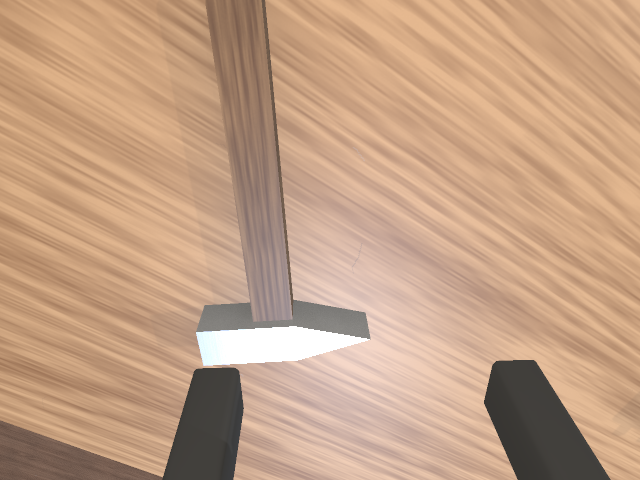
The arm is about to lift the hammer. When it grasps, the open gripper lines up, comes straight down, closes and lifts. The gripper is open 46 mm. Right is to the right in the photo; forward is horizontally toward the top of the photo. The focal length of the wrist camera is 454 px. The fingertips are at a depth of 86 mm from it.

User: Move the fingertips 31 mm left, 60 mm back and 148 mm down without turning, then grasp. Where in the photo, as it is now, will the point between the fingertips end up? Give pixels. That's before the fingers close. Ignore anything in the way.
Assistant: (270, 258)

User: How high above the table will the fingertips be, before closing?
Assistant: 2 mm

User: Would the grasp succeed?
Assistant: Yes
